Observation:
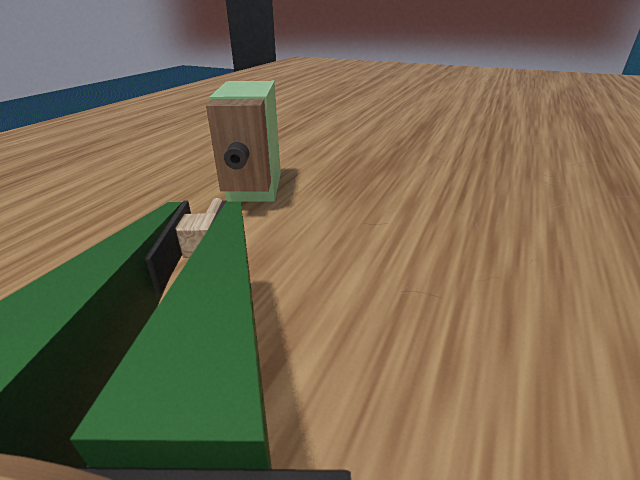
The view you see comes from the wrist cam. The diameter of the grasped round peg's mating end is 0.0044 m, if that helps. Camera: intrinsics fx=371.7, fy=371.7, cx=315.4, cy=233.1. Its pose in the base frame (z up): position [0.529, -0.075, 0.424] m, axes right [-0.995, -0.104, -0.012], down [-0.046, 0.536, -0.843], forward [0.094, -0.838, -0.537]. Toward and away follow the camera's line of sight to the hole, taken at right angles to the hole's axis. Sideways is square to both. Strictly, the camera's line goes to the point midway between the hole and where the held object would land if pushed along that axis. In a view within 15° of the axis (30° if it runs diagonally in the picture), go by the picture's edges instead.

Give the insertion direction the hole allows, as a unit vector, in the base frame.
[0.10, -1.00, 0.00]
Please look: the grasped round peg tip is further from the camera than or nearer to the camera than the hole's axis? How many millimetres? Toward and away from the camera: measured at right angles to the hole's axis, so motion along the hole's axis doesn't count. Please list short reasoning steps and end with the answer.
Tip at (217, 203), hole at (235, 159)
Gap along the axis ≈ 40.1 mm
Pushed straight in, it lands at (236, 164)
Its miss has a component of 4.0 px further from the camera
Scale that way ≈ 1.88 px/mm
Offset = 4.0 / 1.88 = 2.1 mm
=> 2.1 mm further
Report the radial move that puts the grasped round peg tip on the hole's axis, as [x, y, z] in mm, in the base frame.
[0.4, 0.0, 2.8]
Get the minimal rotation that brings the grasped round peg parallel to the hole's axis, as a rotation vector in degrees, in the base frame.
[0, 0, 0]
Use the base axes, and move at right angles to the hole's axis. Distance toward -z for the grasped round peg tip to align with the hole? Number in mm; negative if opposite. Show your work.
Move to the right ≈ -1.8 mm, along [-0.85, -0.08, -0.52]
Move further from the camera ≈ -2.1 mm, along [0.52, 0.05, -0.85]
z: -1.8 × -0.52 + -2.1 × -0.85 = 2.7 mm
=> -2.7
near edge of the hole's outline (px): (237, 154)
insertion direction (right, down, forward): [0.01, -0.54, 0.84]
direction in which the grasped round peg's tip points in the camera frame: [0.01, -0.54, 0.84]
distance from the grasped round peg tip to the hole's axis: 2.8 mm
